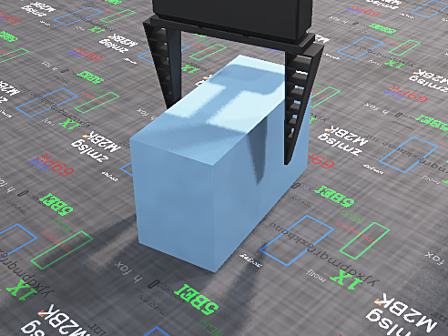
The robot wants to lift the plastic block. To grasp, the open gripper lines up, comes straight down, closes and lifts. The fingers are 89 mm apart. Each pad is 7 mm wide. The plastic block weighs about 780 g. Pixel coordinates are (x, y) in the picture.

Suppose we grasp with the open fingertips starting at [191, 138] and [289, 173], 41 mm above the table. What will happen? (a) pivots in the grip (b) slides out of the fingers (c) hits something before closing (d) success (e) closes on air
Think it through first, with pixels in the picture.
Way in: clear.
The fingers overlap it by 48 mm from their tips.
Width at the pads: 65 mm
Once gripped, the pads press on it head-on.
Weight: about 780 g
Center of mass: [228, 154], 9 mm horizontally from the middle of where it's gripped
The pads can hold that.
Answer: d
